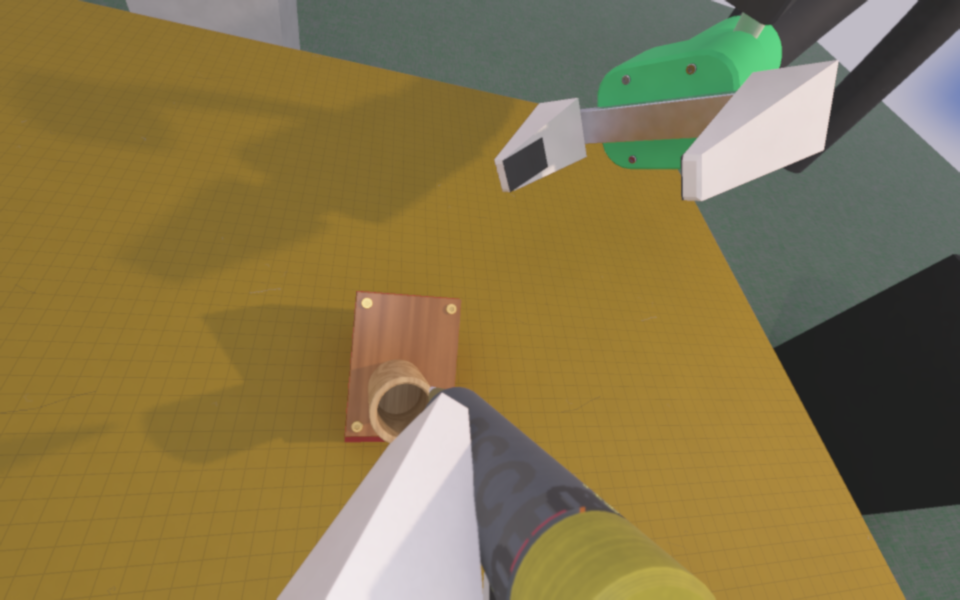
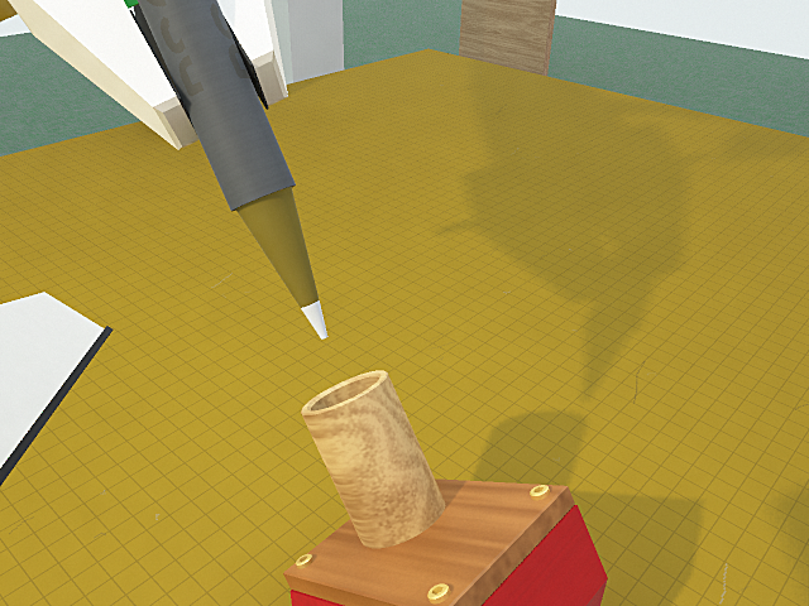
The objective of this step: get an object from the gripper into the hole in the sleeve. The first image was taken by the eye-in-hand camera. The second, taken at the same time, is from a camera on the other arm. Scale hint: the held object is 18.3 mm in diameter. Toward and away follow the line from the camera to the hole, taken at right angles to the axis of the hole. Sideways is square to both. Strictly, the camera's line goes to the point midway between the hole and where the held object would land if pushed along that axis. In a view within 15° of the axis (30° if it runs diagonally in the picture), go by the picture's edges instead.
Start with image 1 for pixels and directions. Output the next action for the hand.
Shift the object 12.8 mm to the left and 8.3 mm further from the camera. Then slide it straight in.
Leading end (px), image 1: (431, 389)
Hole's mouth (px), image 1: (404, 411)
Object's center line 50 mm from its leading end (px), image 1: (463, 430)
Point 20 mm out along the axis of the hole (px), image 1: (410, 426)
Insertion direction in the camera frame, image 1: [-0.27, -0.01, 0.96]
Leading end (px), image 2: (324, 337)
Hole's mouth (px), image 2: (344, 391)
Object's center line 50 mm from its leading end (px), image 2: (249, 165)
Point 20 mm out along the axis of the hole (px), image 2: (316, 330)
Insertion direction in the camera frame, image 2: [0.39, 0.91, 0.14]
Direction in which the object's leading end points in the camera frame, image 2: [0.38, 0.91, 0.15]
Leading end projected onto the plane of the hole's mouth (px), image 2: (353, 400)
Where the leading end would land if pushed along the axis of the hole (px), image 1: (424, 378)
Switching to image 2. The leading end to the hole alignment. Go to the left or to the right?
Left
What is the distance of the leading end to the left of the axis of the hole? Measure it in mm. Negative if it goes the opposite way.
-1.3
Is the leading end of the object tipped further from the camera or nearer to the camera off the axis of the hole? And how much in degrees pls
Further, 1 degree
